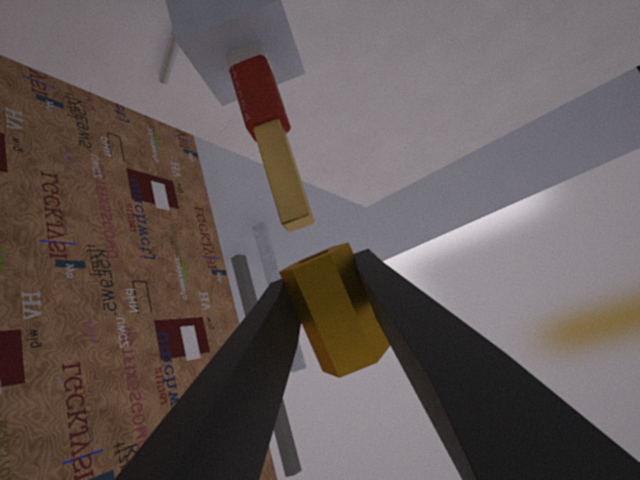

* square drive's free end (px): [299, 224]
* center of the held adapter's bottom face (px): [313, 256]
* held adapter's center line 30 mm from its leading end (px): [351, 345]
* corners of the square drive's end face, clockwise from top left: [283, 225], [308, 215], [313, 223], [290, 232]
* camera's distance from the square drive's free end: 12.9 cm
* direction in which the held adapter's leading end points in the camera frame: [-0.39, -0.92, -0.06]
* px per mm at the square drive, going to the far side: 1.1
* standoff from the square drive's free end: 12.0 mm
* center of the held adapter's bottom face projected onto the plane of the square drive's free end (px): [302, 221]
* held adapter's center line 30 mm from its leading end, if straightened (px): [343, 354]
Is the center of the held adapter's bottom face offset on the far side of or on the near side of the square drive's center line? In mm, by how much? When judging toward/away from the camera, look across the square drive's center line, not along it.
near side, 1.6 mm
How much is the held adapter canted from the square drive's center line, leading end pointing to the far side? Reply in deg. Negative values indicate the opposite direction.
-20
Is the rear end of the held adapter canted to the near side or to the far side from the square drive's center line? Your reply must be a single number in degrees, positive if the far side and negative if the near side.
20
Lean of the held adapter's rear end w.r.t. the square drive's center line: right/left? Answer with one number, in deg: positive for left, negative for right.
-6
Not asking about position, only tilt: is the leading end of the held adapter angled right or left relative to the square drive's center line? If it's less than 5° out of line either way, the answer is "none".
left
